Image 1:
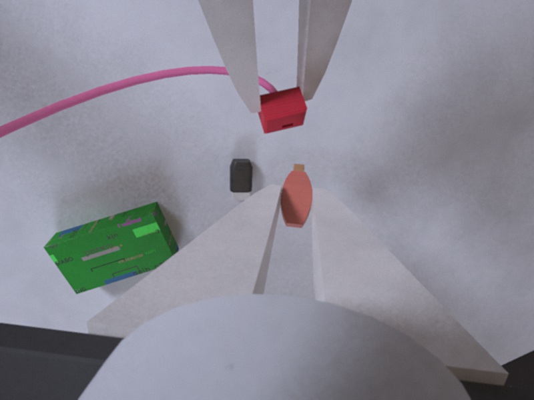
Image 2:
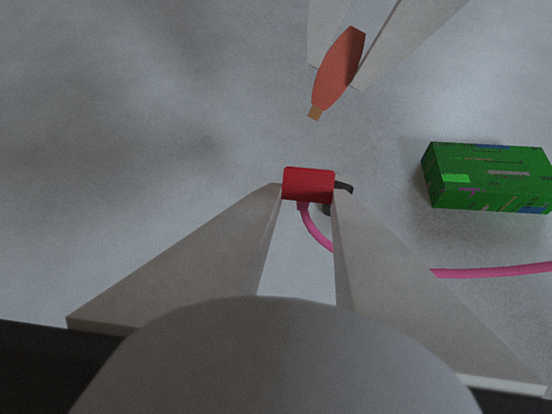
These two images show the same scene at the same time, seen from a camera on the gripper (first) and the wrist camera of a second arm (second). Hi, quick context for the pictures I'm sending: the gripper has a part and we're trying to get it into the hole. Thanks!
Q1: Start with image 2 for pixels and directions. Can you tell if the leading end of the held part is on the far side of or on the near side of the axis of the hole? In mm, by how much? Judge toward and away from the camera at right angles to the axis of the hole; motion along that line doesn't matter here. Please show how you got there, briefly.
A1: Image 2: tip at [312, 118], hole at [306, 167]
Image 1: tip at [299, 165], hole at [287, 125]
Let g be the gap along the axis, d the offset away from image 2's camera, and s the offset to the right in image 2
s ≈ 0.5 mm
In image 2 it looks 25.1 mm out along the axis: 1.0 g + 0.02 d = 25.1
In image 1 it looks 23.2 mm out along the axis: 0.88 g + 0.46 d - 0.11 s = 23.2
Solving: g = 25.0 mm, d = 2.6 mm
Answer: far side, 2.6 mm
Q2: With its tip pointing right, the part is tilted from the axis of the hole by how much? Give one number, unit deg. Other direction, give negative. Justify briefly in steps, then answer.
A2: Tip at [312, 118]
30 mm back along its center line: [342, 60]
If it were straight, that would be at [319, 55]
The difference has a component of 22.8 px right
At about 2.12 px/mm, that's 22.8 / 2.12 = 10.8 mm
Its back end leans asin(10.8 / 30) = 21° that way, so its tip points left
Answer: -21
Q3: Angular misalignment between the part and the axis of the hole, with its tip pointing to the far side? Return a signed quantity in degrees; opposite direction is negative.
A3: 26
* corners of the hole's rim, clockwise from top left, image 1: [282, 125], [293, 122], [293, 125], [281, 128]
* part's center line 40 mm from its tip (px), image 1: [294, 219]
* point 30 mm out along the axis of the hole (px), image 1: [302, 171]
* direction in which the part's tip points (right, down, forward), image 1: [0.12, -0.73, 0.67]
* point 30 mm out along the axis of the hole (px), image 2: [312, 107]
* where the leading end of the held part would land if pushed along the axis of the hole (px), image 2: [307, 167]
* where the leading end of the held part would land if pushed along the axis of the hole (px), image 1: [286, 127]
